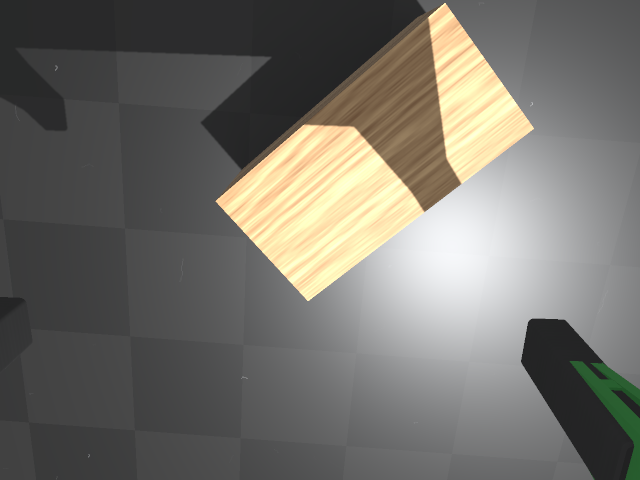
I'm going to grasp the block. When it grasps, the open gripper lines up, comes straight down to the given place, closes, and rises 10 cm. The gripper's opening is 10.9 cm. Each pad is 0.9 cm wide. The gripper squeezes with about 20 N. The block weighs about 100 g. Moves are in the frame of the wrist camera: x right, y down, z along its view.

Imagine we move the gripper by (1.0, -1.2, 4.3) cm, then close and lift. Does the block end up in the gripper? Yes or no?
No
